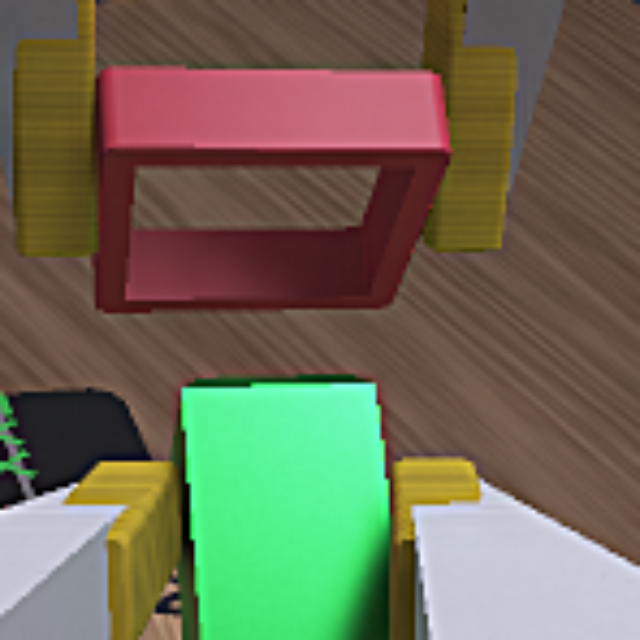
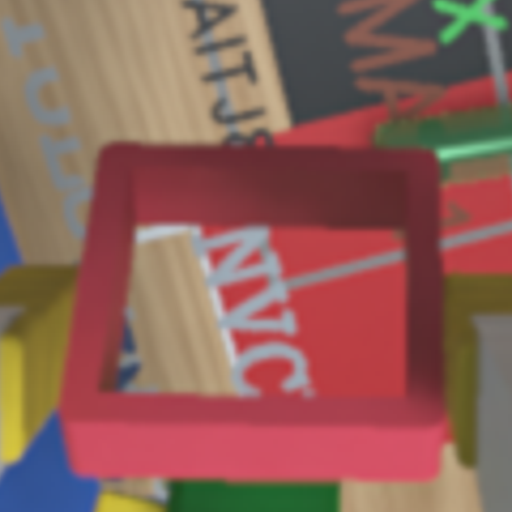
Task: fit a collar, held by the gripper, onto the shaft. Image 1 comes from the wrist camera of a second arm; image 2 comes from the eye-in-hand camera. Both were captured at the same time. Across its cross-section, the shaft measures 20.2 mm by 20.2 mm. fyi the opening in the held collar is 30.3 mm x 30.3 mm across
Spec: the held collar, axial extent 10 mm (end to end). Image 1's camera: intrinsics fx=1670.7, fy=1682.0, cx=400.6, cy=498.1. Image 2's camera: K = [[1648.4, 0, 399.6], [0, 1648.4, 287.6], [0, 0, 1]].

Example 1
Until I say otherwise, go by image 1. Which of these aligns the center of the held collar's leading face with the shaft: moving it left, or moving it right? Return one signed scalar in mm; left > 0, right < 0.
1.4
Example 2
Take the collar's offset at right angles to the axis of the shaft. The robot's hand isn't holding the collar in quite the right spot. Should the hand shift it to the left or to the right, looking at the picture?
It should shift it to the left.
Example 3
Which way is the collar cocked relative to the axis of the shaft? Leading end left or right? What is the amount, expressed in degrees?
0.1 deg left
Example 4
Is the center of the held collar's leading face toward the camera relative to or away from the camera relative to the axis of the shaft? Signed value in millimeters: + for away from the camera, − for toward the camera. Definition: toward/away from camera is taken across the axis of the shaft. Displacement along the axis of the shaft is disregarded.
2.5
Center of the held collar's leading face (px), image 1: [262, 238]
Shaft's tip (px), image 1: [266, 406]
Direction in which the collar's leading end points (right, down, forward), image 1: [0.11, 0.94, -0.33]
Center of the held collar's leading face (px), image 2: [264, 333]
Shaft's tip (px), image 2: [254, 462]
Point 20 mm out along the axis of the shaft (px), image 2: [247, 360]
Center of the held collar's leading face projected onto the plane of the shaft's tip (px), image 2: [270, 447]
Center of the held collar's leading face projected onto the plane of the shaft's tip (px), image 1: [279, 414]
